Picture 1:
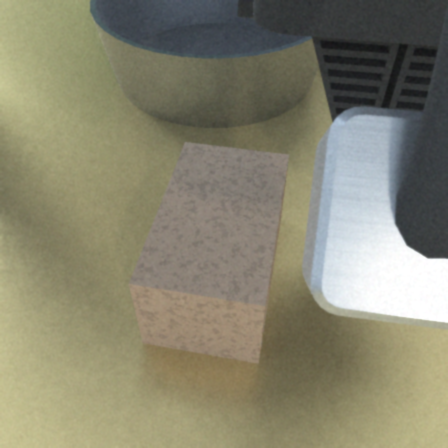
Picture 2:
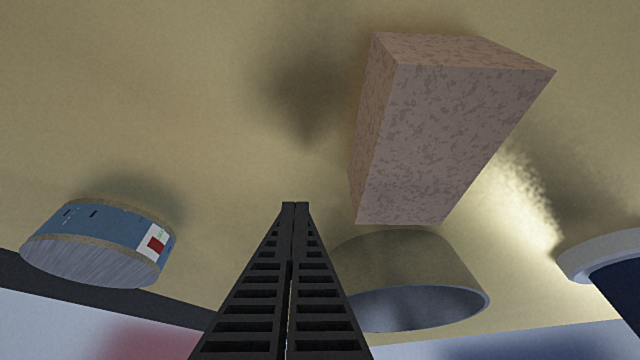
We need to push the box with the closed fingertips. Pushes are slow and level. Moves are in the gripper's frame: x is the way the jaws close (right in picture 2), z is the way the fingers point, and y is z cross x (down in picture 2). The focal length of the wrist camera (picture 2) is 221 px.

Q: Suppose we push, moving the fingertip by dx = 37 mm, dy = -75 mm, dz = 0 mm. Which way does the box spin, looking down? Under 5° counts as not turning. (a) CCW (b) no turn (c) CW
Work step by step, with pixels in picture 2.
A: The push goes from (296, 213) to (402, 67).
In picture 2, it goes mostly up.
The center of mass is at (411, 141). Projected to the push's height, it's at (422, 164).
The push's line passes left of the center of mass.
Pushing up, left of the center of mass, turns it clockwise.
Answer: c

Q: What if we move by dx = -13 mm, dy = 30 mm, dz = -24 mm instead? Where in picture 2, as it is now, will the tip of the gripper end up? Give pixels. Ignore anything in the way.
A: (273, 280)

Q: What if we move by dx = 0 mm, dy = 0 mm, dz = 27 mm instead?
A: (299, 177)
